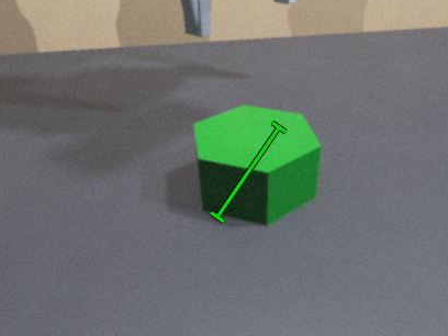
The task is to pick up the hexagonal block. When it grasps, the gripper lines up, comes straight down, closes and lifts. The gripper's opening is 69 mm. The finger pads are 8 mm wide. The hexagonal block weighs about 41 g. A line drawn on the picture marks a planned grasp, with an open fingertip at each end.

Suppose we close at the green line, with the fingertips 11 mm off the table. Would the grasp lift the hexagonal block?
Yes
